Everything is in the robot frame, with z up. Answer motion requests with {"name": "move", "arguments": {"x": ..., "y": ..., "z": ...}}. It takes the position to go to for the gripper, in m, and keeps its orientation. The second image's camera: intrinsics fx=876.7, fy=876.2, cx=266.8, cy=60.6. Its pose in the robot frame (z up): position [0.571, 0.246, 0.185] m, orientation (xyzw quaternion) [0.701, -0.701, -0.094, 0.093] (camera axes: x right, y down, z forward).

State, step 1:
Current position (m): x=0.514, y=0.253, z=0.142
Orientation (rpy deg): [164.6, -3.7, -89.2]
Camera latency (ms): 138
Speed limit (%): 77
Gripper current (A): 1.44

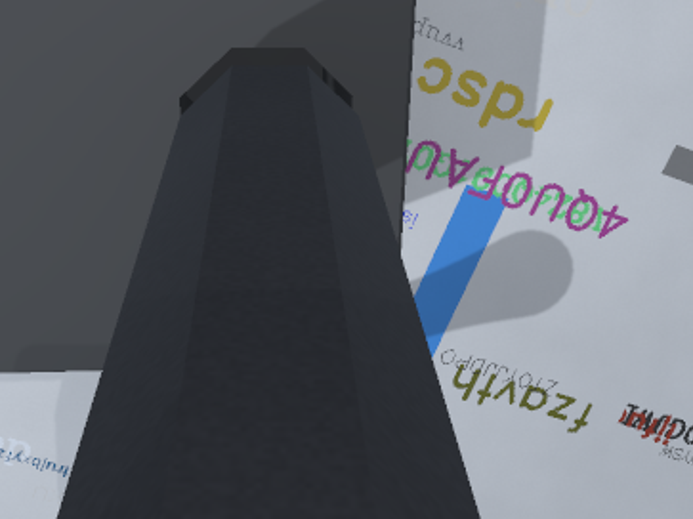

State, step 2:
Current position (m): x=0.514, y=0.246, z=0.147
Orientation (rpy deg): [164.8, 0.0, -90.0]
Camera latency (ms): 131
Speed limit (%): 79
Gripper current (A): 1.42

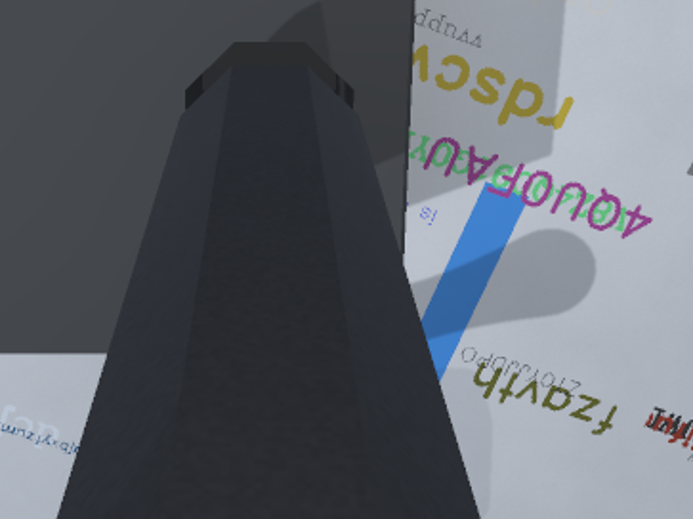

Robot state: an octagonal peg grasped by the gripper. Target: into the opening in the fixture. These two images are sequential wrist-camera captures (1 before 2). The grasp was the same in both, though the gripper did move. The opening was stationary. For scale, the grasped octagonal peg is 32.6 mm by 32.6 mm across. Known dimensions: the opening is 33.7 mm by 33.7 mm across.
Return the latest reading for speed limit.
79%

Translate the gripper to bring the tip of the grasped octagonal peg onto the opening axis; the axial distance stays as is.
{"name": "move", "arguments": {"x": 0.514, "y": 0.246, "z": 0.147}}

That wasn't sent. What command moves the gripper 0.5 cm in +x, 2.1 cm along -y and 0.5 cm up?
{"name": "move", "arguments": {"x": 0.519, "y": 0.225, "z": 0.152}}
